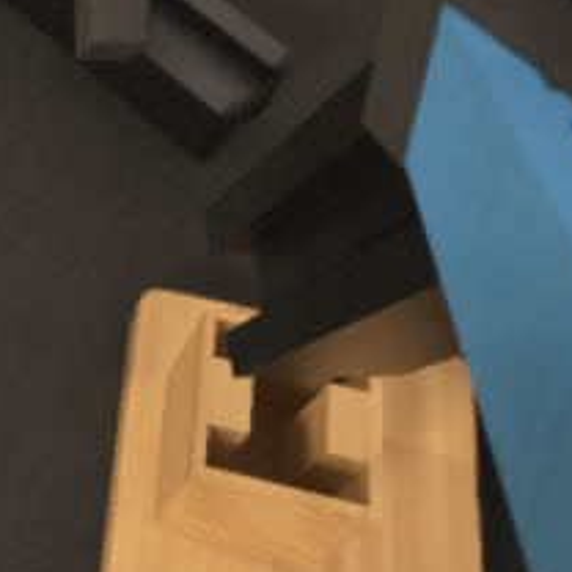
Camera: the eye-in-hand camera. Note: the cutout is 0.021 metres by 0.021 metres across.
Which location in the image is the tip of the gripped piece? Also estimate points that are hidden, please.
[296, 293]
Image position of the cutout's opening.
[289, 408]
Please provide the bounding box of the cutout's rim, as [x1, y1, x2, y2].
[206, 320, 370, 505]
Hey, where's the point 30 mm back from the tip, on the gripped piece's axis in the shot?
[408, 228]
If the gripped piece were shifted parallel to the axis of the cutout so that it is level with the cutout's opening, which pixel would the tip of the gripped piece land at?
[254, 350]
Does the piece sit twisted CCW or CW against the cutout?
It sits twisted 16° CCW.
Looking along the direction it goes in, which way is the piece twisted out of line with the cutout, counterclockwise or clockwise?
It's twisted 16° counterclockwise out of line.
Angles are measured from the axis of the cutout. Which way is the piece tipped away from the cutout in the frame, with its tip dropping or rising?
rising
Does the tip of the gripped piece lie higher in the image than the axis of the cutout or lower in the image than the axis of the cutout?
higher
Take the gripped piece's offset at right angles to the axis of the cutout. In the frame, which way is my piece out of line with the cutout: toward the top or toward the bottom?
top
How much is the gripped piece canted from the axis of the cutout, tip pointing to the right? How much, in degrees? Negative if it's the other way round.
-5
